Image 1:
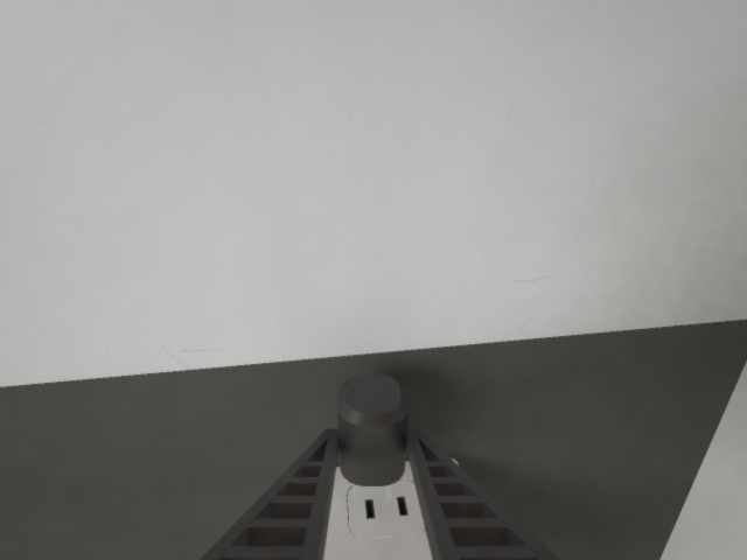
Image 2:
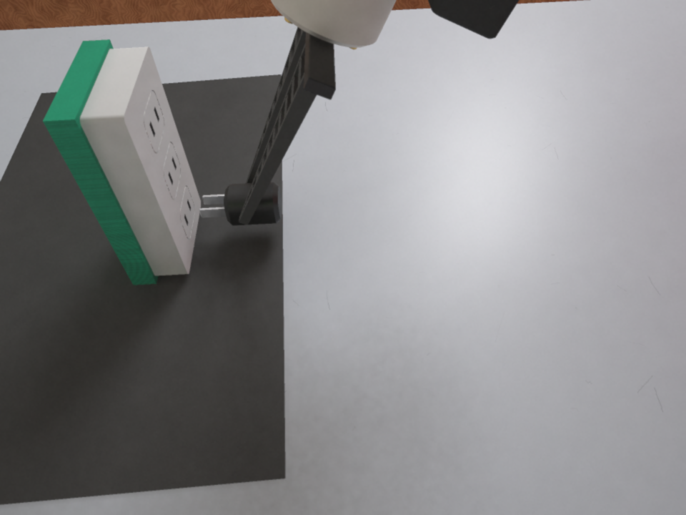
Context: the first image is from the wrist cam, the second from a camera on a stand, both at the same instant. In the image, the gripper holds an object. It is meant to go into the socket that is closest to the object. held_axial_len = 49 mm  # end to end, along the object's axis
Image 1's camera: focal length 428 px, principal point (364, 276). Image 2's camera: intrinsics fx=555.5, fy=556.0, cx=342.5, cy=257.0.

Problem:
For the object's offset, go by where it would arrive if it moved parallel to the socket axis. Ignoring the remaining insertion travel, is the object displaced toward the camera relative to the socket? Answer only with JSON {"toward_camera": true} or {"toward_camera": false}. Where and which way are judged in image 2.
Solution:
{"toward_camera": false}
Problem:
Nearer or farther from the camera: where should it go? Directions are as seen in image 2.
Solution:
nearer
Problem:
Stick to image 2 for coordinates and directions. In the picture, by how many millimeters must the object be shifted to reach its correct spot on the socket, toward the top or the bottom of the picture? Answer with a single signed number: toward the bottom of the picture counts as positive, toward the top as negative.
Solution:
+3.2 mm
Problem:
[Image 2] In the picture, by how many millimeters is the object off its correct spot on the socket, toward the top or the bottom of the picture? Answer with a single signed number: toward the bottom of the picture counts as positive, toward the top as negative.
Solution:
-3.2 mm
